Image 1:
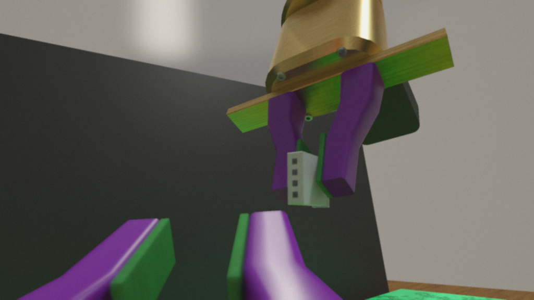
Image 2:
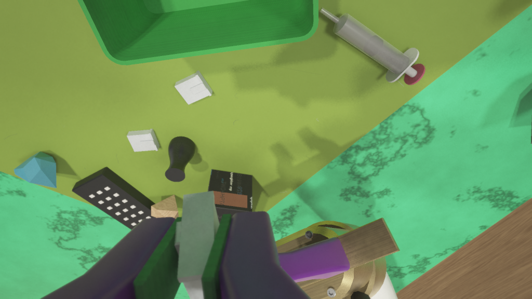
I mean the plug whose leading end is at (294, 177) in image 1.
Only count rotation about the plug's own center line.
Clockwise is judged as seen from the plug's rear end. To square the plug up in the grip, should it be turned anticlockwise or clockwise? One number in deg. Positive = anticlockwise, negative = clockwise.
-6
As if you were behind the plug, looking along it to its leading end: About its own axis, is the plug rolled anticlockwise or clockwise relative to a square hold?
Anticlockwise
